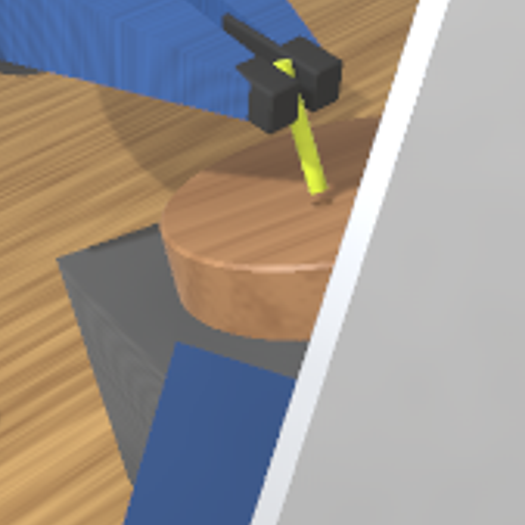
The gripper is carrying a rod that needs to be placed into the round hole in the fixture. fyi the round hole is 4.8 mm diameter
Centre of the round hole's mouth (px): (323, 201)
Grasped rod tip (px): (318, 190)
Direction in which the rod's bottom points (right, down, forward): [0.23, 0.89, 0.39]
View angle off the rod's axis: 77°
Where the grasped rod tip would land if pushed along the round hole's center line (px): (320, 199)
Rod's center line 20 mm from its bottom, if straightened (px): (301, 108)
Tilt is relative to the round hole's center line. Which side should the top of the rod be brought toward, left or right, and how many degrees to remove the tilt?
Right, 4°
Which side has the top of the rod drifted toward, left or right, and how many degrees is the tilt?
Left, 4°
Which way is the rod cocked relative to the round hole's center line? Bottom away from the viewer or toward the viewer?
Toward
